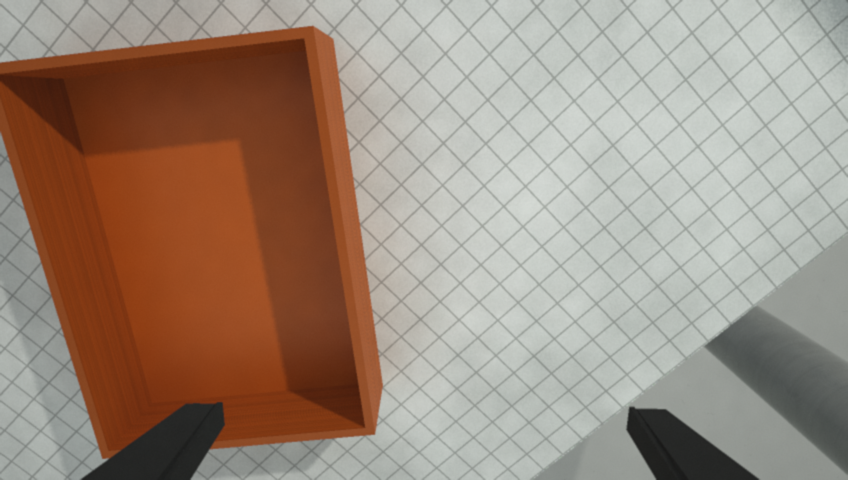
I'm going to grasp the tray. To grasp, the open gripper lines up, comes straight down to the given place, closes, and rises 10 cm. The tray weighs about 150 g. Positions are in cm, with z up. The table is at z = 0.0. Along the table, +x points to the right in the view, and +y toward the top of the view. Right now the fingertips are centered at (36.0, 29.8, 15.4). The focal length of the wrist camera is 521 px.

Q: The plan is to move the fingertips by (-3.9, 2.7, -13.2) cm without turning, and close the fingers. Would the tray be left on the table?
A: No.

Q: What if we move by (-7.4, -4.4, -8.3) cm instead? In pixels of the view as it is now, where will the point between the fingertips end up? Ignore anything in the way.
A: (234, 388)

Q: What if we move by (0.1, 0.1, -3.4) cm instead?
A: (428, 339)
